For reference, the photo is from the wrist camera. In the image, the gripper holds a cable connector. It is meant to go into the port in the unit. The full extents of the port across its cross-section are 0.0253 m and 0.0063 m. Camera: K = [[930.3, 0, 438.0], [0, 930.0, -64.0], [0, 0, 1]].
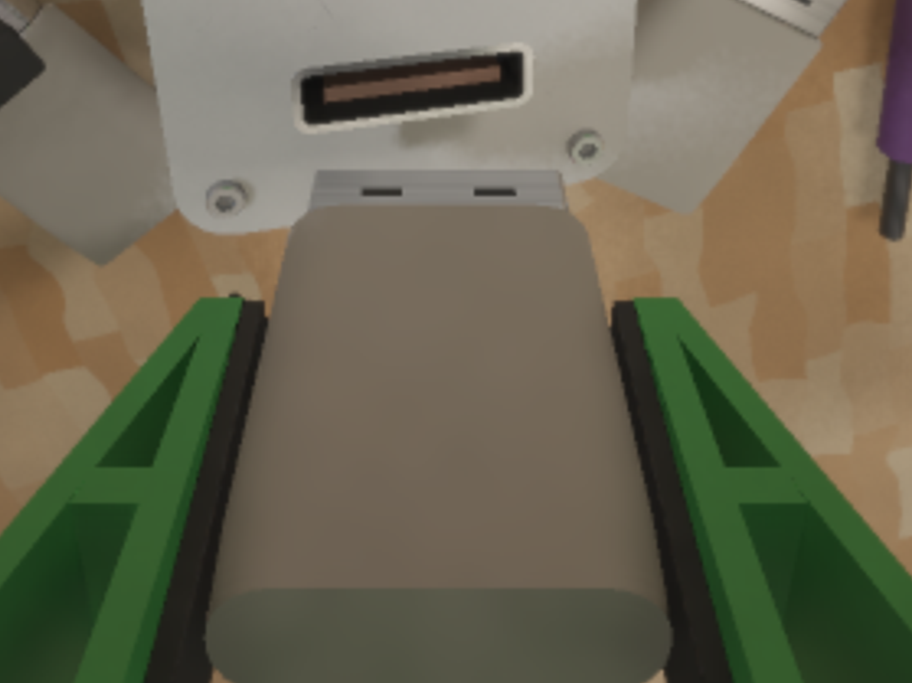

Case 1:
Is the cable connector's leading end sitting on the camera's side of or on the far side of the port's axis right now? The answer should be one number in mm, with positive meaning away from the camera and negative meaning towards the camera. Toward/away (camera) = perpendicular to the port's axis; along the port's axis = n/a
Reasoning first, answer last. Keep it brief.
Tip at (438, 192), port at (415, 87)
Gap along the axis ≈ 12.3 mm
Pushed straight in, it lands at (416, 124)
Its miss has a component of 35.6 px away from the camera
Scale that way ≈ 7.46 px/mm
Offset = 35.6 / 7.46 = 4.8 mm
=> 4.8
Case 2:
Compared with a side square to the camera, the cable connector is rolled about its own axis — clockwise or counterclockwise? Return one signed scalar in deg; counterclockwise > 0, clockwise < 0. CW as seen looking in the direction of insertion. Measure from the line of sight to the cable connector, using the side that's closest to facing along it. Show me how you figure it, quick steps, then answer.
Across its tip, its midline runs from (316, 192) to (560, 192)
Square to the camera, that would run from (316, 192) to (560, 192)
So it's rolled about 0°
=> 0
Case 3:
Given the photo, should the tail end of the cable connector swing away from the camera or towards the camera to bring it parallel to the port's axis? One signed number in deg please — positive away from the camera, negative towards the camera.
4
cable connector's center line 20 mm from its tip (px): (438, 346)
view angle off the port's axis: 33°
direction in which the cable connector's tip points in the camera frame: [0.00, -0.37, 0.93]
